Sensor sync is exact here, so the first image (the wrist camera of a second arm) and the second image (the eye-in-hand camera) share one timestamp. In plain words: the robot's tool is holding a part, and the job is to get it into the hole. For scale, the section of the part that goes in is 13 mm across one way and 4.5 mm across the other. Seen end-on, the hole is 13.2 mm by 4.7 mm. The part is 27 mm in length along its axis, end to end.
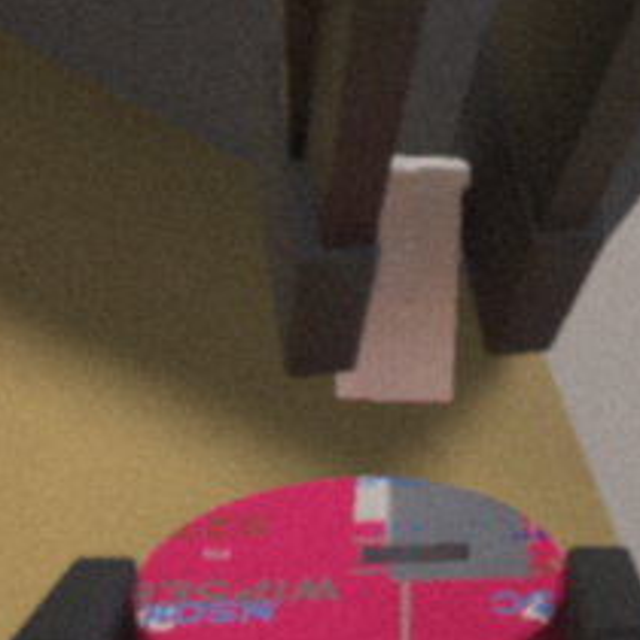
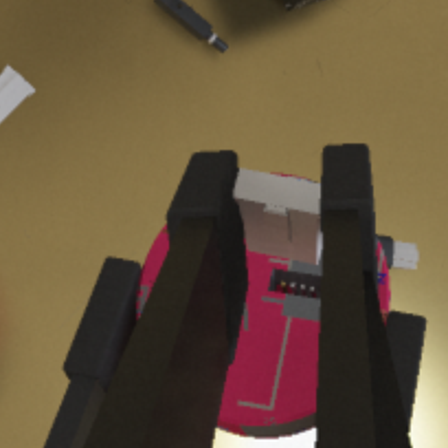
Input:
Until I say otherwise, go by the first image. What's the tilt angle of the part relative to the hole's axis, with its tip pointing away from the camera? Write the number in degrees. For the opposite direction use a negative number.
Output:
0
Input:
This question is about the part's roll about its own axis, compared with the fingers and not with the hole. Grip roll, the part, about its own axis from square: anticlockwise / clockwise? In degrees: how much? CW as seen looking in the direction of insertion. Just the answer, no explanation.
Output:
clockwise, 14°
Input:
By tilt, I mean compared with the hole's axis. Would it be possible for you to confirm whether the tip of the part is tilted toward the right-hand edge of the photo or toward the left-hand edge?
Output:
It is tilted toward the left-hand edge.
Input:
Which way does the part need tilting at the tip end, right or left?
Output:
Right
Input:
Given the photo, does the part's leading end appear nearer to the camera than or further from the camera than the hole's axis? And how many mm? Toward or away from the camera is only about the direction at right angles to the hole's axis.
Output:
further, 0.4 mm
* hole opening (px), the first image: (414, 553)
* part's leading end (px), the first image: (394, 394)
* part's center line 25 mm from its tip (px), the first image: (400, 178)
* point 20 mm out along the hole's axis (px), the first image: (409, 400)
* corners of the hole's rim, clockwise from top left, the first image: (360, 546), (468, 542), (470, 561), (359, 564)
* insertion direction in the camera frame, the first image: [0.02, 0.92, 0.38]
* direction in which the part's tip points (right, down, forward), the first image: [-0.04, 0.92, 0.39]
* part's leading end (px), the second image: (285, 246)
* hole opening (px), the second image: (302, 284)
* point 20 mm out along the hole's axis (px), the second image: (294, 251)
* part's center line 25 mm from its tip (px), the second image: (281, 195)
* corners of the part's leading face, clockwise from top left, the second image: (254, 227), (322, 241), (317, 265), (248, 251)
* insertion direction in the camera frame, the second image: [0.04, 0.51, 0.86]
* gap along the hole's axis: 20.6 mm
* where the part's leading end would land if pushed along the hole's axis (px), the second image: (294, 281)
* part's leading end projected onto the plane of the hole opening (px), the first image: (400, 552)
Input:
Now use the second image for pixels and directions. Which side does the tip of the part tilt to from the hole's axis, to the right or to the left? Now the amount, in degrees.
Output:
left, 3°
